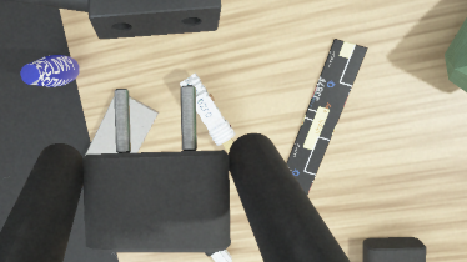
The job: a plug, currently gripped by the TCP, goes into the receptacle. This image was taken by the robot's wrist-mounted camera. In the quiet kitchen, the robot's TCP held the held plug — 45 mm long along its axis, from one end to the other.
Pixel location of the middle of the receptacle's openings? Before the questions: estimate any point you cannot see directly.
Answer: (156, 24)

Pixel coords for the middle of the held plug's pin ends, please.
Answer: (154, 87)

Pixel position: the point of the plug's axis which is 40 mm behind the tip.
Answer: (158, 227)

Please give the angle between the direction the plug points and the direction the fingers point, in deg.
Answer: 67°

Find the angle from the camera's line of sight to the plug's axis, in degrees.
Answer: 82°

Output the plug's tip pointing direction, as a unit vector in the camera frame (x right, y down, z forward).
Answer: [-0.03, -1.00, -0.06]

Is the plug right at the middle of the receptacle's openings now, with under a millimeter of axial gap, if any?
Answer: no

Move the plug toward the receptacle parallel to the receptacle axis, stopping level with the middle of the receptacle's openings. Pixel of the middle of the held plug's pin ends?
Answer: (151, 34)

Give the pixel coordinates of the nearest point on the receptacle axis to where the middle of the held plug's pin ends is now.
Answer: (158, 80)

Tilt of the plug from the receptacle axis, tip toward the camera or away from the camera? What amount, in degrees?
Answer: toward, 9°

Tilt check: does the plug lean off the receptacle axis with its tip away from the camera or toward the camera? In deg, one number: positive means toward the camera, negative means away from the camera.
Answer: +9

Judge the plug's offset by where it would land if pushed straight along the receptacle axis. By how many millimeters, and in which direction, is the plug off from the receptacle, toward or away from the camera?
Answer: 6.7 mm away from the camera

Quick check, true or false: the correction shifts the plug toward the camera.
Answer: True

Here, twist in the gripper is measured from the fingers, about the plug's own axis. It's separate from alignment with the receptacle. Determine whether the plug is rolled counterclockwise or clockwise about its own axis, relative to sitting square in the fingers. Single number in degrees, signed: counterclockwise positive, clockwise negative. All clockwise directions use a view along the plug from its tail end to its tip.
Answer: +6

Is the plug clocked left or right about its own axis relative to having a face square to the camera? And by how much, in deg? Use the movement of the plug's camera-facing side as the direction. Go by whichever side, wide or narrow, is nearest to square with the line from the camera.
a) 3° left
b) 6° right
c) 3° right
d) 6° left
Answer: d

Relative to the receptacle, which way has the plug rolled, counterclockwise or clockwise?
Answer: counterclockwise

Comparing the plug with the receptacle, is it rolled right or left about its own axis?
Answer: left

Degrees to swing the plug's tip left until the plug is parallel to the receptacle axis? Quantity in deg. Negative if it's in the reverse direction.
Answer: +1

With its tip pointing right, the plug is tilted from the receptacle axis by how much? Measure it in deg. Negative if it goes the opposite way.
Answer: +1
